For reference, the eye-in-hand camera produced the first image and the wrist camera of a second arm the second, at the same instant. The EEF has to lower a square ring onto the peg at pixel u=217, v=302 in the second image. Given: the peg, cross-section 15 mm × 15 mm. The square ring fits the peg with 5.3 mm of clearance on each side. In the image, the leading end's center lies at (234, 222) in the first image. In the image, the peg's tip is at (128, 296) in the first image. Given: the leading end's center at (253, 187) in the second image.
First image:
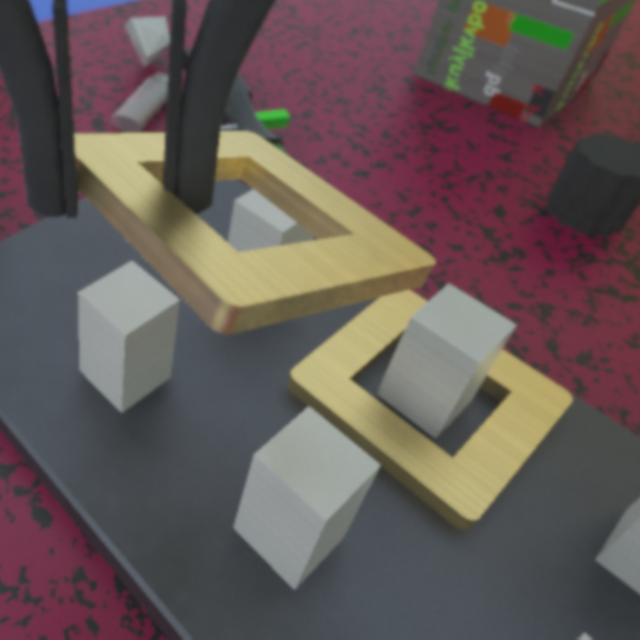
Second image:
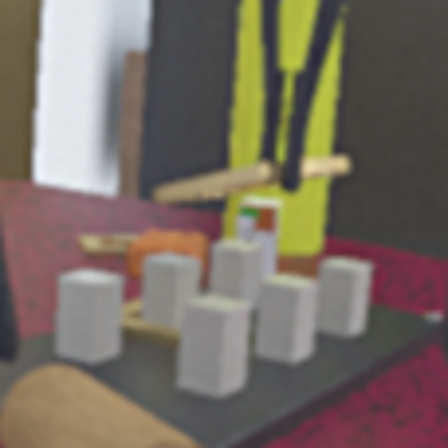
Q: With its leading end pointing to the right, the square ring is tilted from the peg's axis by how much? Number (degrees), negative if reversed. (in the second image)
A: 15
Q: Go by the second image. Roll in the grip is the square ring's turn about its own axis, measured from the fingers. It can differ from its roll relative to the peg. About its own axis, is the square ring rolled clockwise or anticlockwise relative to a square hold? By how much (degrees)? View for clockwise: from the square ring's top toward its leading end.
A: anticlockwise, 33°
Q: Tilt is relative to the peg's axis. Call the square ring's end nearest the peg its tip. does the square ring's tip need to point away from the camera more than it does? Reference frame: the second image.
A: yes
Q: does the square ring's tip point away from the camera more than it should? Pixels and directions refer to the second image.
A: no
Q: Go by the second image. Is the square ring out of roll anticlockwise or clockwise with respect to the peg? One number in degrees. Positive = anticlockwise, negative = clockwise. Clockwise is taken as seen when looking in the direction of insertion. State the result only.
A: -9
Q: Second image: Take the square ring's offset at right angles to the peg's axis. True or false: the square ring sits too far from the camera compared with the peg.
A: True
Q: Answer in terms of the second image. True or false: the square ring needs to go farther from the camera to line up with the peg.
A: False
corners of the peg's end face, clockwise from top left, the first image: (78, 292), (132, 260), (179, 299), (125, 335)
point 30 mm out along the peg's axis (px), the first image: (134, 182)
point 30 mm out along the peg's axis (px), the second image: (224, 204)
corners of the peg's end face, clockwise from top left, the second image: (182, 302), (209, 294), (250, 303), (225, 311)
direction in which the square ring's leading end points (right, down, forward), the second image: [0.18, 0.98, 0.13]
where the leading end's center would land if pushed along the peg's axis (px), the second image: (245, 291)
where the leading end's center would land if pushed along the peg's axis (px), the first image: (211, 354)
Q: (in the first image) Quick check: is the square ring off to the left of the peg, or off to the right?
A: It's off to the right.
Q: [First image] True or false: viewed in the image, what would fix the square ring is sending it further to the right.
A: False
